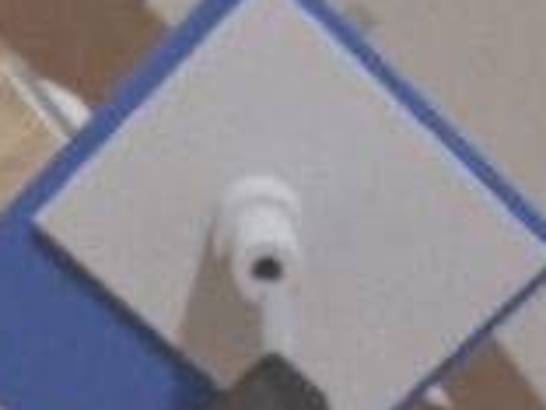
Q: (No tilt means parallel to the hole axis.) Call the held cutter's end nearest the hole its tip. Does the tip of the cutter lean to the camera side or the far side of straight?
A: It leans to the camera side, by 4°.

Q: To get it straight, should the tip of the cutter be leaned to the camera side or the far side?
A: Lean it 4° to the far side.
